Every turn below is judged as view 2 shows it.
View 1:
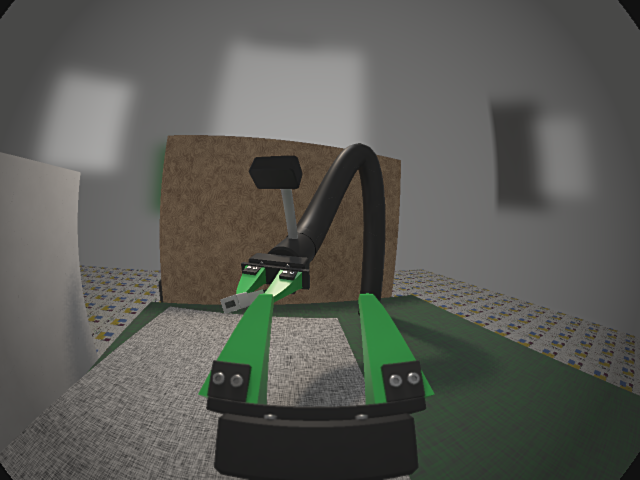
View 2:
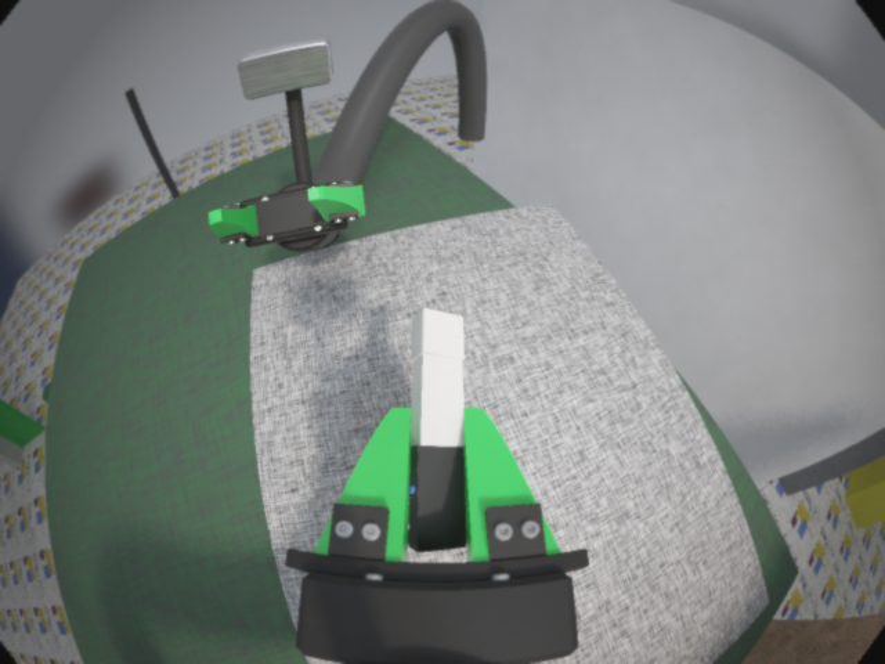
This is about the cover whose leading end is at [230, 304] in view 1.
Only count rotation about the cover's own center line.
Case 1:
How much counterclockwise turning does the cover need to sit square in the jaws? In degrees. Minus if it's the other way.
26

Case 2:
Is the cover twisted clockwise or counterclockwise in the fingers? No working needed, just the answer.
Clockwise
